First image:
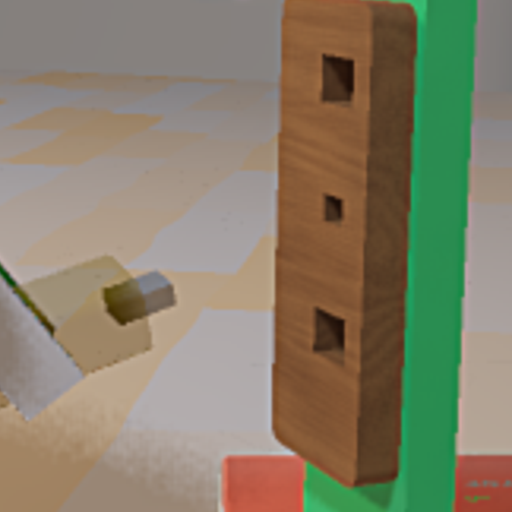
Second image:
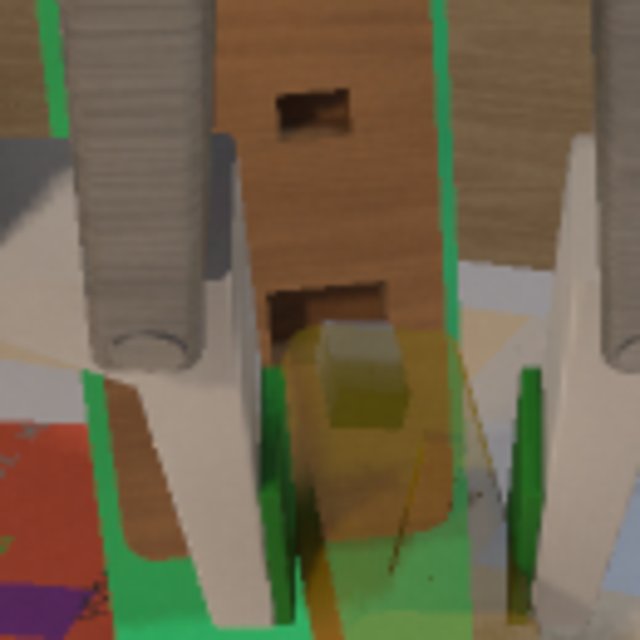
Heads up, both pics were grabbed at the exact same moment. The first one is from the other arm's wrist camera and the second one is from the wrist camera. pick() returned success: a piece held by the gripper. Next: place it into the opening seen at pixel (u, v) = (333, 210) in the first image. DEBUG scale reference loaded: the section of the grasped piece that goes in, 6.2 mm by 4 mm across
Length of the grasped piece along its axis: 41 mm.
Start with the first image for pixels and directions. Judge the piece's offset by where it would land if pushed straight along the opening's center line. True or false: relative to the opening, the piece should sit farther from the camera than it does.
False

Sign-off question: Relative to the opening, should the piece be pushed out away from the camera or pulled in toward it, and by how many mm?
In toward the camera, 2.3 mm

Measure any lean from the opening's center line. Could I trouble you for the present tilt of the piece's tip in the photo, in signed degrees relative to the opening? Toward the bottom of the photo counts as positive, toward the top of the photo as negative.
-16°

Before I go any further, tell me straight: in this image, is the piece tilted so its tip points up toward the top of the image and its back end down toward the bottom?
Yes

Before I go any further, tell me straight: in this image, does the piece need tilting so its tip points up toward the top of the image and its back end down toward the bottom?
No

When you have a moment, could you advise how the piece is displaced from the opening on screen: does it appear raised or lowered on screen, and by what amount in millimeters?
Lowered, 11.3 mm
